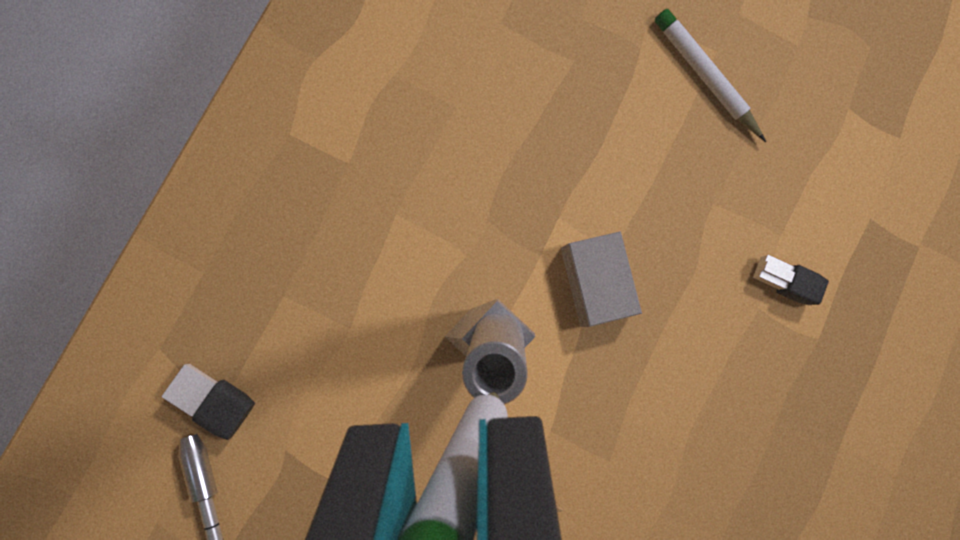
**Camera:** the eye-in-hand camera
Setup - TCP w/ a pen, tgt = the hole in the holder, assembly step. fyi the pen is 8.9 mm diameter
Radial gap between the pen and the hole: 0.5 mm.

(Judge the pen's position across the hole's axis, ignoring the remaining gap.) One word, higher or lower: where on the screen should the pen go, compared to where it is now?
higher

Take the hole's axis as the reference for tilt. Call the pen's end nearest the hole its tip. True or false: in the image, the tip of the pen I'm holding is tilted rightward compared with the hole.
True
